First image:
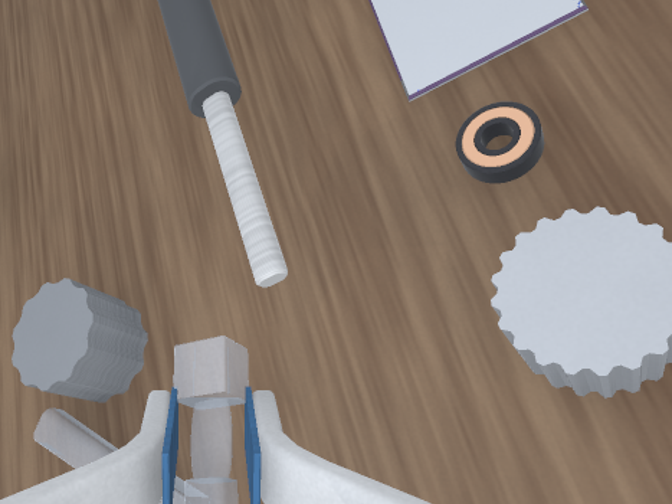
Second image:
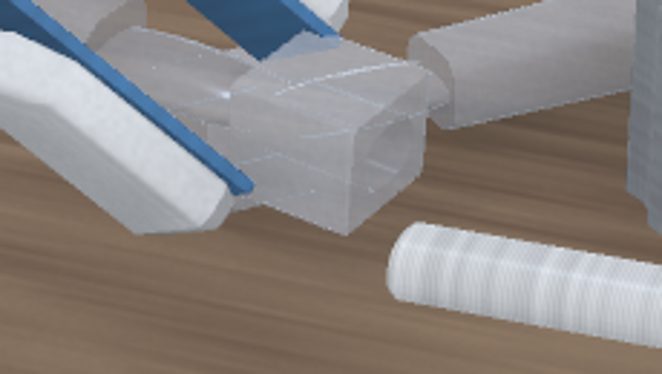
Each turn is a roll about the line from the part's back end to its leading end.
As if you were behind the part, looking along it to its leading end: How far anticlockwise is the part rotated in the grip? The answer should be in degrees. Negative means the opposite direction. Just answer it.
32
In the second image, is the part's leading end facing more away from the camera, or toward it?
Toward
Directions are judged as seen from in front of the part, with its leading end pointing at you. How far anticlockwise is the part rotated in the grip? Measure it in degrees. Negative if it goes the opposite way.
-32
